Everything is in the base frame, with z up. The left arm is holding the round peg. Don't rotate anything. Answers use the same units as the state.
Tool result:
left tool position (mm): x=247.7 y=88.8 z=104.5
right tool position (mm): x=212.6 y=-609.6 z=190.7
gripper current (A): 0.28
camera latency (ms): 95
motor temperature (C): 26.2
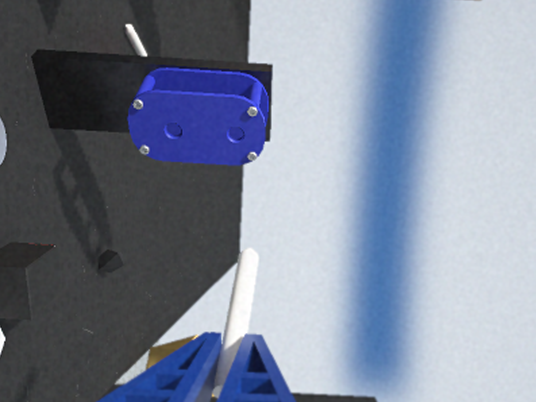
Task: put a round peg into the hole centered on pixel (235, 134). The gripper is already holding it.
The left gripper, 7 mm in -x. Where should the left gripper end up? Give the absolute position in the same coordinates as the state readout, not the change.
x=240.7 y=88.8 z=104.5
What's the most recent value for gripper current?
0.28 A
